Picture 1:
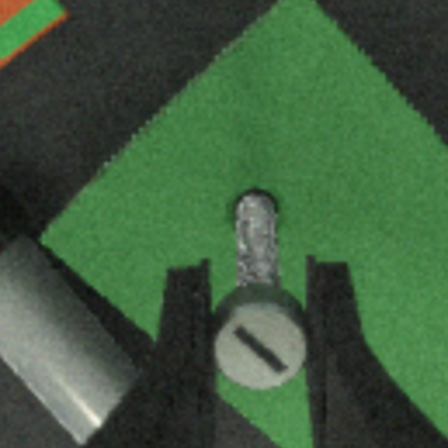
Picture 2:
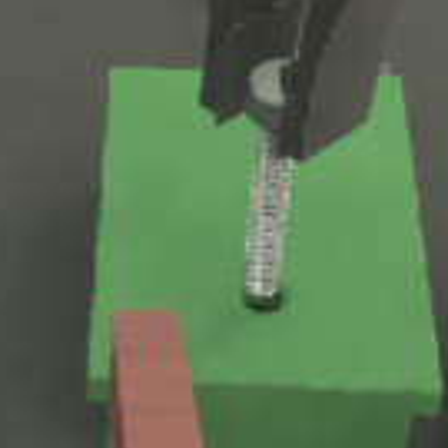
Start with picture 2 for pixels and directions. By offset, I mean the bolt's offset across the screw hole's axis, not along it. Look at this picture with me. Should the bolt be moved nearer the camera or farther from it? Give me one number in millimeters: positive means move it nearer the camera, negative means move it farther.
-1.2 mm
